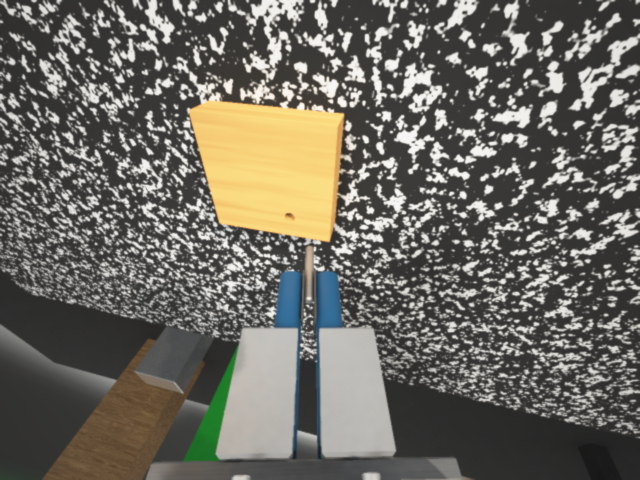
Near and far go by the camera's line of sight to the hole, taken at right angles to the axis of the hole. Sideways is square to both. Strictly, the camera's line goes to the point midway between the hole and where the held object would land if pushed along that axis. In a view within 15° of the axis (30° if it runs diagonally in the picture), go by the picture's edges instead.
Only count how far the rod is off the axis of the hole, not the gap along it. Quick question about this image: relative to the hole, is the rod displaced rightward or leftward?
It's displaced rightward.
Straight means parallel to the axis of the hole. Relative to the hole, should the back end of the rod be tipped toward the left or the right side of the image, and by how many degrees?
Toward the left side, 13.0 degrees
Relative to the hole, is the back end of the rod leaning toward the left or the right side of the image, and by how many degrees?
Toward the right side, 13.0 degrees
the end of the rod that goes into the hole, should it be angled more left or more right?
right
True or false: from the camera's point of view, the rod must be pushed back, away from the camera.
False
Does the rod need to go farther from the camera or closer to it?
Closer to the camera, by 13.8 mm.
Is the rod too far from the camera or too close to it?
Too far from the camera, by 13.8 mm.
